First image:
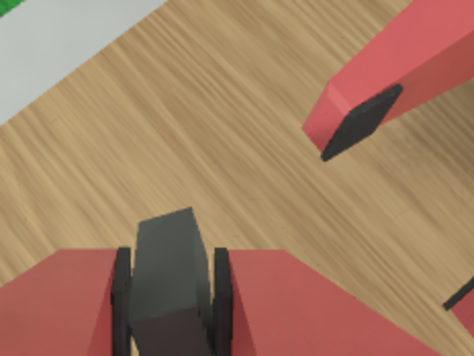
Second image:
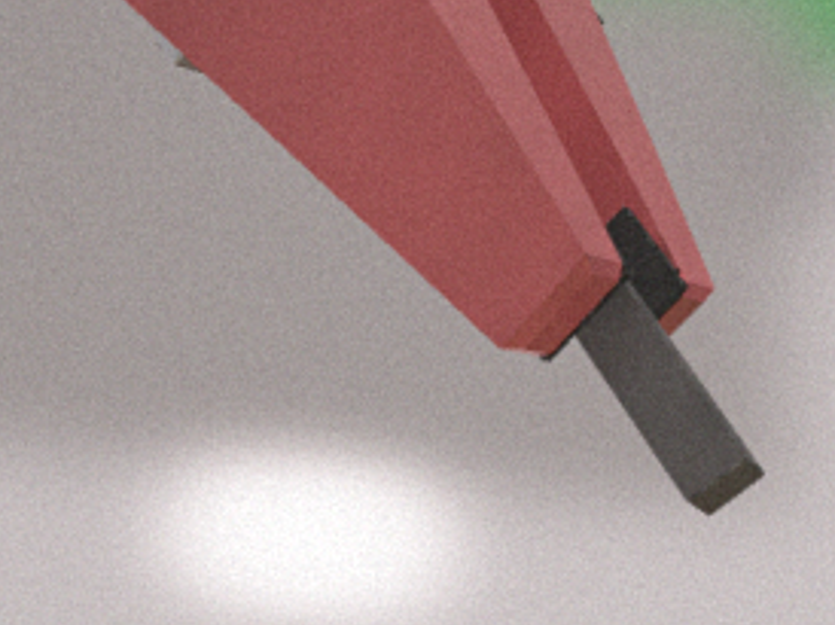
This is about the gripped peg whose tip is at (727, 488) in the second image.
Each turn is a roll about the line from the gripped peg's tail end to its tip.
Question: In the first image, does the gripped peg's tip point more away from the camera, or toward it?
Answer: Away

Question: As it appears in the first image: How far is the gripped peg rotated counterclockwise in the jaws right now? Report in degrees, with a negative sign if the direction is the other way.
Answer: 17.6

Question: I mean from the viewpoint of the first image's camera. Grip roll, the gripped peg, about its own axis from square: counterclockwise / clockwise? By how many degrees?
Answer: 17.6 degrees counterclockwise
